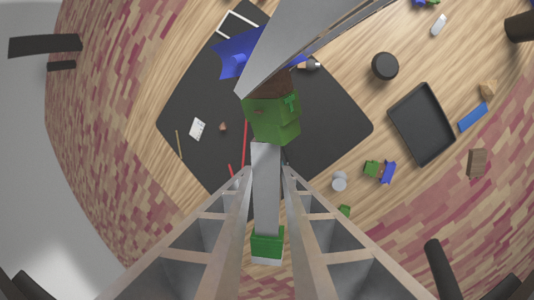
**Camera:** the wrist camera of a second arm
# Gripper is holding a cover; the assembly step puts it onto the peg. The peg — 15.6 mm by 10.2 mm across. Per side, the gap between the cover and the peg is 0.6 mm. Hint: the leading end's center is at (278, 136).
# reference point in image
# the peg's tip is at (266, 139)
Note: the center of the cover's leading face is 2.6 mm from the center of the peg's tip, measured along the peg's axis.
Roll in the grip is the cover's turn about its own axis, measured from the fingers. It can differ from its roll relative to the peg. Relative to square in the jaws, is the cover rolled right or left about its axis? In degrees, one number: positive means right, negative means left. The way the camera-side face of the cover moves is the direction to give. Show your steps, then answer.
Across its leading end, its midline runs from (268, 143) to (286, 130)
Square in the fingers, that would run from (270, 143) to (284, 130)
So it's rolled about 13° left
Answer: -13
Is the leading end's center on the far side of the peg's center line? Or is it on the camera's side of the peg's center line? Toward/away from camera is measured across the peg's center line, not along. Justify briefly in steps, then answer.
Leading end at (278, 136), peg at (266, 139)
Gap along the axis ≈ 2.6 mm
Pushed straight on, it lands at (277, 141)
Its miss has a component of 1.6 px towards the camera
Scale that way ≈ 0.57 px/mm
Offset = 1.6 / 0.57 = 2.8 mm
Answer: camera's side
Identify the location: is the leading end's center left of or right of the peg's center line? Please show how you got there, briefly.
Leading end at (278, 136), peg at (266, 139)
Gap along the axis ≈ 2.6 mm
Pushed straight on, it lands at (277, 141)
Its miss has a component of 11.1 px right
Scale that way ≈ 1.89 px/mm
Offset = 11.1 / 1.89 = 5.9 mm
Answer: right
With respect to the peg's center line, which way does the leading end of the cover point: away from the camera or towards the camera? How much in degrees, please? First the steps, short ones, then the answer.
If it were straight, the cover would be seen about 74° from end-on
It's seen about 65° from end-on
Its back end leans 74 - 65 = 9° towards the camera, so its leading end points away from the camera
Answer: away, 9 degrees
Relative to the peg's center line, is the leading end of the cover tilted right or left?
right
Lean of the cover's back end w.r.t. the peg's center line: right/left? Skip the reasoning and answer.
left
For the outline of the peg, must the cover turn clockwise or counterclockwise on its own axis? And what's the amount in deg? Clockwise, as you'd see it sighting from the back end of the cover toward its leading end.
counterclockwise, 36 degrees
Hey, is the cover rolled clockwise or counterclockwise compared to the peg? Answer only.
clockwise
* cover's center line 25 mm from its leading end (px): (266, 90)
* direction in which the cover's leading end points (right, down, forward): [0.24, 0.85, 0.46]
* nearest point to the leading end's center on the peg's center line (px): (266, 135)
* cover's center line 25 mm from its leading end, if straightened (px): (278, 88)
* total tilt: 16 degrees
